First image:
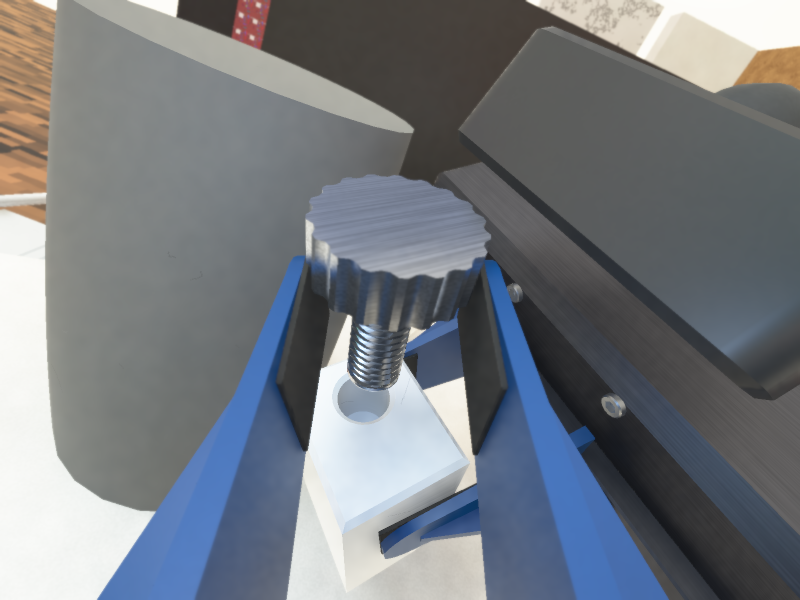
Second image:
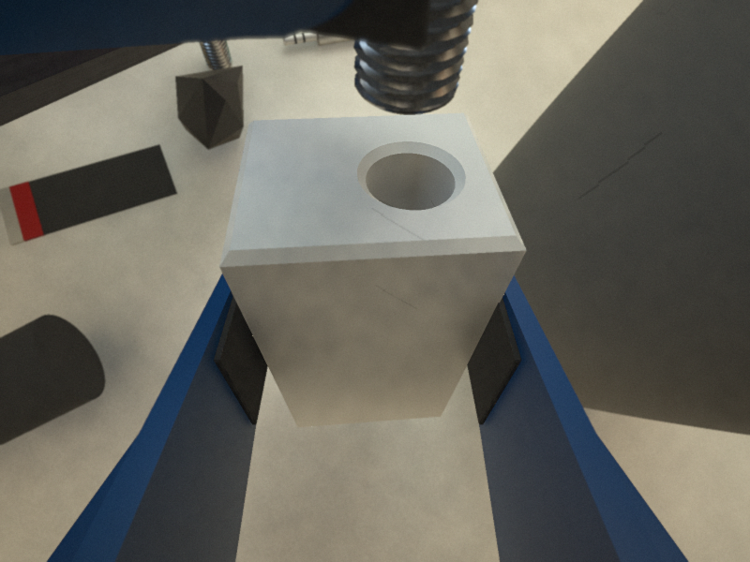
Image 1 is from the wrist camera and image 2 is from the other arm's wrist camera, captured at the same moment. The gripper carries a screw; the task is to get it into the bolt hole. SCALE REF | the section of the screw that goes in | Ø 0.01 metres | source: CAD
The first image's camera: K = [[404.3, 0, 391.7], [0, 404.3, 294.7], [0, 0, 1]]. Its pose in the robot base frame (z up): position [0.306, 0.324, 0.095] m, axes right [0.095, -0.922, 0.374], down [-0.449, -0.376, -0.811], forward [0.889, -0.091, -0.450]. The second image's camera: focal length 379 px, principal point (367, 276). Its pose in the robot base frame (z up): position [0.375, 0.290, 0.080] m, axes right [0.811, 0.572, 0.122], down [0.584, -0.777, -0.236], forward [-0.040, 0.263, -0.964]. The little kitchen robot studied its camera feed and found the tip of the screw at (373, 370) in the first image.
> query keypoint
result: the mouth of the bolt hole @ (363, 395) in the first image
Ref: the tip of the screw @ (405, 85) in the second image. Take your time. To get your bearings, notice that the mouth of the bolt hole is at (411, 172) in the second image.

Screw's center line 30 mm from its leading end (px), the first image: (397, 235)
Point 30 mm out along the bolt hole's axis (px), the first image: (367, 292)
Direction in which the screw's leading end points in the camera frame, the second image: [-0.03, 0.53, 0.85]
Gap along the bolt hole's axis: 11 mm
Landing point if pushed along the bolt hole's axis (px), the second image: (397, 177)
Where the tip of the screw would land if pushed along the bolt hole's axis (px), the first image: (371, 400)

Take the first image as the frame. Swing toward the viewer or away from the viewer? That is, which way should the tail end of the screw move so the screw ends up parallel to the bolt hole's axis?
Toward

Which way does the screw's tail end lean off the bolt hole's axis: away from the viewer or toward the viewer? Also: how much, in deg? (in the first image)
Away, 3 degrees

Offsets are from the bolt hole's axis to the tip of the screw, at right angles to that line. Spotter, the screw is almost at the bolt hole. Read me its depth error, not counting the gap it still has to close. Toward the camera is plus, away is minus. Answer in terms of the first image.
+1 mm

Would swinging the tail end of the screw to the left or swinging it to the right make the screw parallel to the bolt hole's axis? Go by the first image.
Left

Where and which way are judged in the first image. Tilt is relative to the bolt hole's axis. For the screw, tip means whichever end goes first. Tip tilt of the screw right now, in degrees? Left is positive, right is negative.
+4°
